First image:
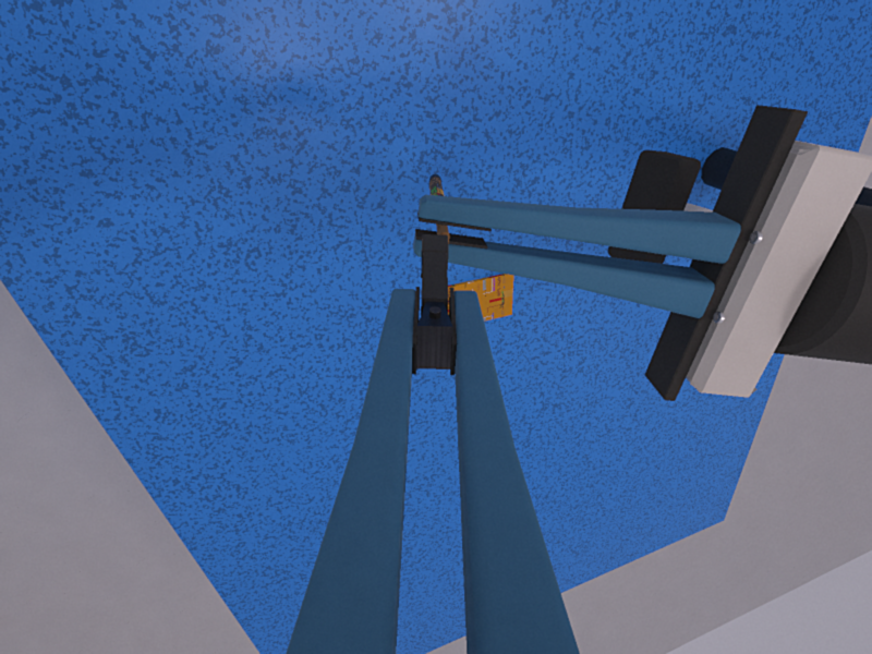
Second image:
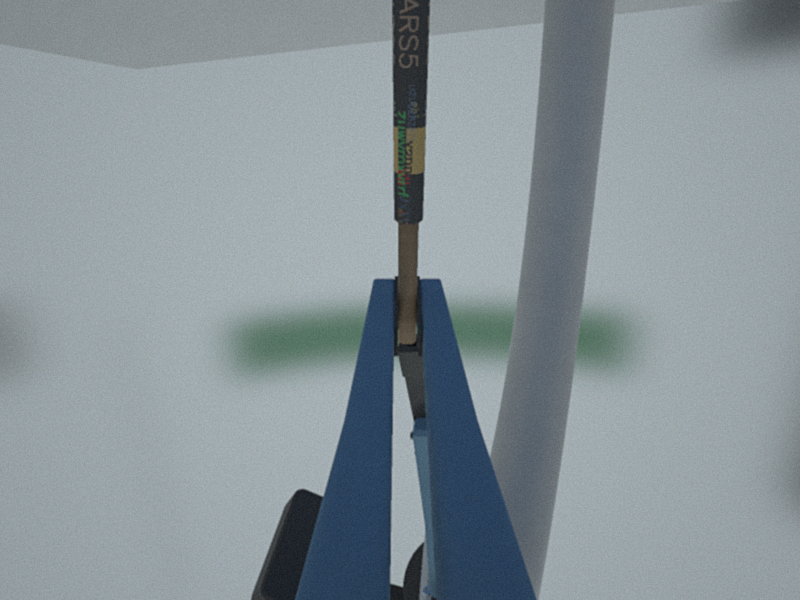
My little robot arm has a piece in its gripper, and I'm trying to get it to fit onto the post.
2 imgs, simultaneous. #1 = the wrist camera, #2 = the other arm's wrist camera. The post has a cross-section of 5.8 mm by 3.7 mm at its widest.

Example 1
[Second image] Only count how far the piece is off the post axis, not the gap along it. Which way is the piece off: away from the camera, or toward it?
away
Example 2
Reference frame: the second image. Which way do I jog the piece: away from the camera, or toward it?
toward
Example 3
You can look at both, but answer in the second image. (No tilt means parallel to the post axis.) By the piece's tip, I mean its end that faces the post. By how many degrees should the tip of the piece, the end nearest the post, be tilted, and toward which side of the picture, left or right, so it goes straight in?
8.4° to the right
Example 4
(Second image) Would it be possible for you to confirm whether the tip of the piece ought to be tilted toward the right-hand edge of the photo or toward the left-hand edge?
It ought to be tilted toward the right-hand edge.
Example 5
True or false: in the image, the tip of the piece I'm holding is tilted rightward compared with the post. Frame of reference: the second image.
False
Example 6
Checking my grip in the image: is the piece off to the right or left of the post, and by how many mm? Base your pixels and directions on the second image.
Right, 2 mm
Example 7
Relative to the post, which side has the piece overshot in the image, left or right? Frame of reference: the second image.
Right
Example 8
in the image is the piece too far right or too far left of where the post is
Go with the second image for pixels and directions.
too far right
